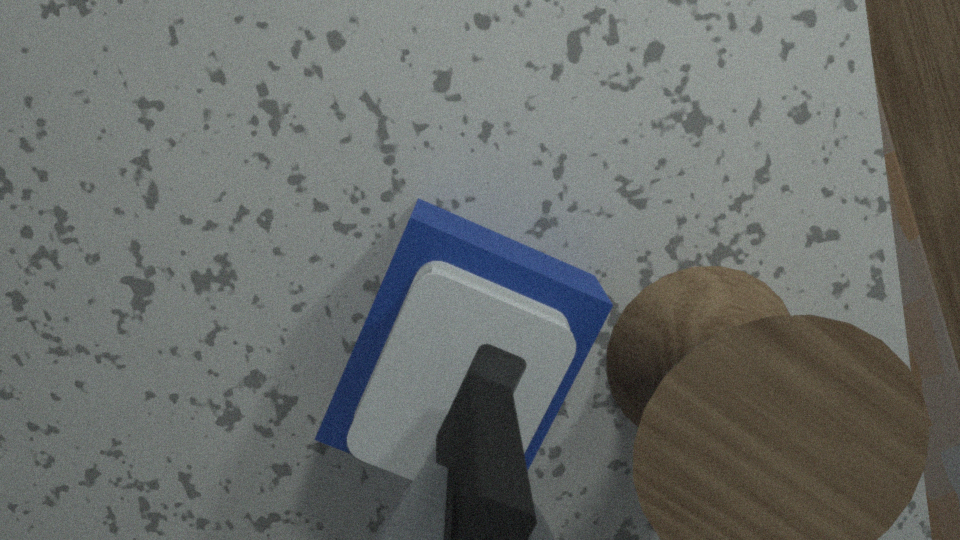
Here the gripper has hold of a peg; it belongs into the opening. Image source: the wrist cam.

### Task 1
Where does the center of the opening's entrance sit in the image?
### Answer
[488, 387]
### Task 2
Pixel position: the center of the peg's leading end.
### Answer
[474, 415]
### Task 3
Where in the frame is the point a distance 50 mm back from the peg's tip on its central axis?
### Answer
[482, 527]
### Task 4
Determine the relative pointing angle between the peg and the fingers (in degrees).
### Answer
5°
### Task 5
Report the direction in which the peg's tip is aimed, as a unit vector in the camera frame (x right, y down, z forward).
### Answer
[-0.05, -0.31, 0.95]
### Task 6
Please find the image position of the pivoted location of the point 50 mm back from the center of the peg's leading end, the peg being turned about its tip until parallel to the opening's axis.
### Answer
[475, 516]
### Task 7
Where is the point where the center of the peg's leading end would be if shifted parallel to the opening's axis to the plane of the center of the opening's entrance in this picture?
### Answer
[474, 403]
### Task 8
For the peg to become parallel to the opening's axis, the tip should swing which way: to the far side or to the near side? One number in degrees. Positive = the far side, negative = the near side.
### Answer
+3
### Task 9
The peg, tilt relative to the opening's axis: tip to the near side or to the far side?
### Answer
Near side
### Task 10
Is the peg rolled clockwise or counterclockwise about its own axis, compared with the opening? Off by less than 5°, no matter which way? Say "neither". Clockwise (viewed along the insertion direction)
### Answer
neither
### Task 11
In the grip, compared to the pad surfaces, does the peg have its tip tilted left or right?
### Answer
Left
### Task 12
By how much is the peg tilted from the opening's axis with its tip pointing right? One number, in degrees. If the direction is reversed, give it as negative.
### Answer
-2
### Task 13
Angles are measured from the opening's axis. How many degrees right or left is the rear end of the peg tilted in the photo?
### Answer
2° right.
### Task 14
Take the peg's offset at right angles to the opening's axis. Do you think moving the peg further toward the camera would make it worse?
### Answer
No
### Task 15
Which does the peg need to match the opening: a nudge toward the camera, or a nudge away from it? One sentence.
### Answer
It needs a nudge toward the camera.
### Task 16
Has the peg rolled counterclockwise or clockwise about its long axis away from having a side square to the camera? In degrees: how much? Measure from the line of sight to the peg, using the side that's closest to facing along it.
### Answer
Clockwise, 29°
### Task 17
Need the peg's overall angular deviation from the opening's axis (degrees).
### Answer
4°
